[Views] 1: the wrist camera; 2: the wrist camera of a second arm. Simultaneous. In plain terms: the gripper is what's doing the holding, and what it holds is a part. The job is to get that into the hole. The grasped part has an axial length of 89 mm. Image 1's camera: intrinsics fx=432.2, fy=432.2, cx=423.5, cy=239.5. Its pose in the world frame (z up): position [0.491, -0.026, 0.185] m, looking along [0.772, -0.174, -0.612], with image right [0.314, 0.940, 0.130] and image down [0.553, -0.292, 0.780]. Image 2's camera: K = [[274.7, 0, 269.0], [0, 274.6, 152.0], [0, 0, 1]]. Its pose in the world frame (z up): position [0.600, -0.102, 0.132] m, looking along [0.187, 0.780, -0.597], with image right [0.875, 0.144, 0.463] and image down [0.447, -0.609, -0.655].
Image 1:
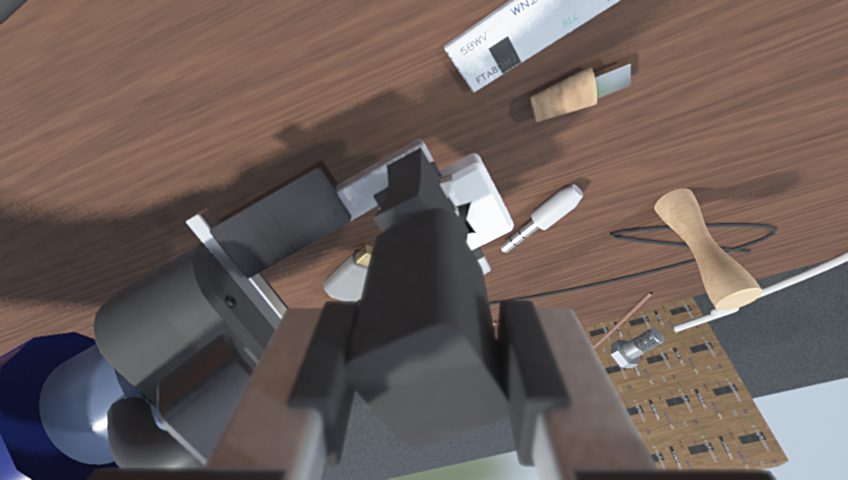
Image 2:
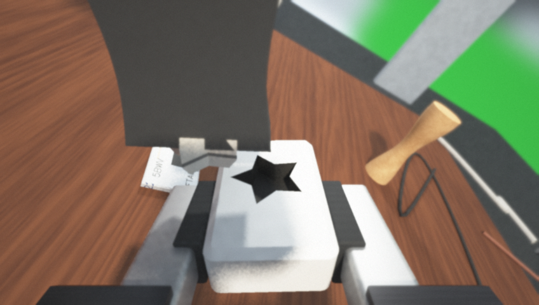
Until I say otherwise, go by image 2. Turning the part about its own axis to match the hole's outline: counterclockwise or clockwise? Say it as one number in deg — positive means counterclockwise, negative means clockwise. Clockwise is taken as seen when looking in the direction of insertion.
1
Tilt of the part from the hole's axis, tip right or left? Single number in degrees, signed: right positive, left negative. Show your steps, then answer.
Tip at [206, 154]
30 mm back along its center line: [195, 42]
If it were straight, that would be at [187, 40]
The difference has a component of 8.5 px right
At about 4.93 px/mm, that's 8.5 / 4.93 = 1.7 mm
Its tail end leans asin(1.7 / 30) = 3° that way, so its tip points left
Answer: -3
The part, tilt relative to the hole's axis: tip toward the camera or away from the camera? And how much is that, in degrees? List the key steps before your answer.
If it were straight, the part would be seen about 54° from end-on
It's seen about 51° from end-on
Its tail end leans 54 - 51 = 3° toward the camera, so its tip points away from the camera
Answer: Away, 3°
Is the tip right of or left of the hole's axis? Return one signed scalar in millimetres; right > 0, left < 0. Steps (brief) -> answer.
Tip at [206, 154], hole at [268, 176]
Gap along the axis ≈ 8.1 mm
Pushed straight in, it lands at [209, 177]
Its miss has a component of 58.9 px left
Scale that way ≈ 3.44 px/mm
Offset = 58.9 / 3.44 = 17.1 mm
Answer: -17.1
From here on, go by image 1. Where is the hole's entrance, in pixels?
[450, 222]
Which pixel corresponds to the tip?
[429, 191]
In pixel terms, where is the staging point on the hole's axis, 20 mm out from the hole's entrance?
[453, 244]
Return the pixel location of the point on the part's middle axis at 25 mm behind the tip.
[429, 223]
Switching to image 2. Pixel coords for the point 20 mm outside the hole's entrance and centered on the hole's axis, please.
[269, 116]
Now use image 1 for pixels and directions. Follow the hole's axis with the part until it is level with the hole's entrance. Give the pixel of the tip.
[429, 184]
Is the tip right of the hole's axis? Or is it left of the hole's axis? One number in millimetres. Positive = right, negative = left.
-7.1
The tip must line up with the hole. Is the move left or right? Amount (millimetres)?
Right, 7.1 mm
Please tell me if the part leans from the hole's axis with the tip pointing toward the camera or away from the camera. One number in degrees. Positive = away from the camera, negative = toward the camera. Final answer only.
-4
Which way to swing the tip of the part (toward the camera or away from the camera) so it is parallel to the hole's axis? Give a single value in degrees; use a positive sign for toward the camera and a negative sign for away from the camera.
-4
